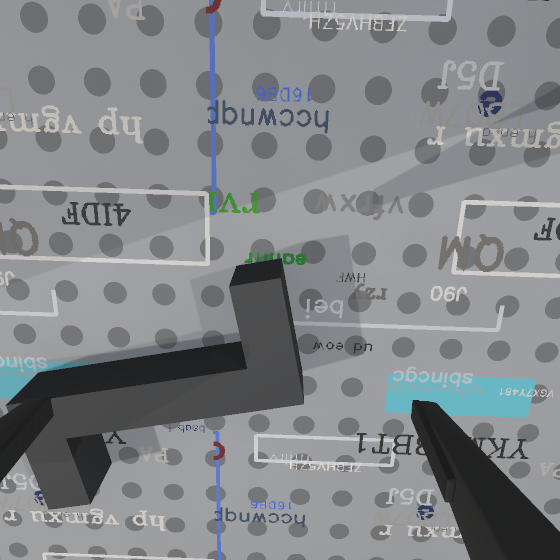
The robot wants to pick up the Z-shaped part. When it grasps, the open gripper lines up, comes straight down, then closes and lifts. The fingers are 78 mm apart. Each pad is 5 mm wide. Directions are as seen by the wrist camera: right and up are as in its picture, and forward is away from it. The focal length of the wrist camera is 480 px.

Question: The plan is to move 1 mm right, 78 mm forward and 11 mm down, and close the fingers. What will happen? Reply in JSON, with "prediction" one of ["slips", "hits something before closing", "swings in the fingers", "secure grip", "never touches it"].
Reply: {"prediction": "hits something before closing"}

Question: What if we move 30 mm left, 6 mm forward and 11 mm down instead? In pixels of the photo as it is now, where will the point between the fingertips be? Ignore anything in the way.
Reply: (101, 449)

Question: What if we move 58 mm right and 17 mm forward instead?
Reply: (464, 389)

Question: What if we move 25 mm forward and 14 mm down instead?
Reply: (240, 433)
